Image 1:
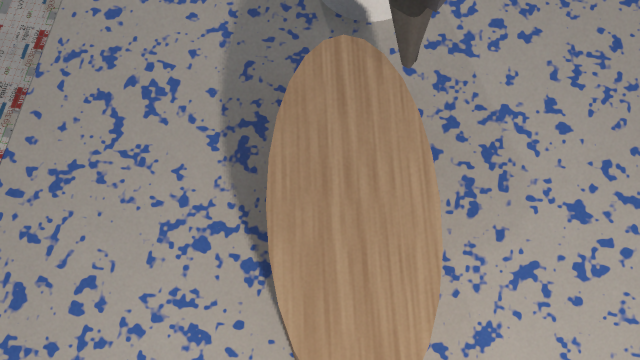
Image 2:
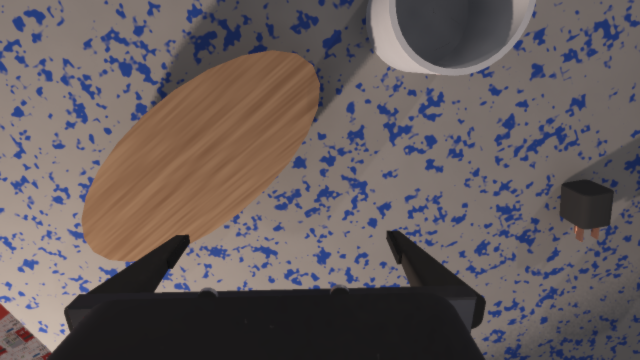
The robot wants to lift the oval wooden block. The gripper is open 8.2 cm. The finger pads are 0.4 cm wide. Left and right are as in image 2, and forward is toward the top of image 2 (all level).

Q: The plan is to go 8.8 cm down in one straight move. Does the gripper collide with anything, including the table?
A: No
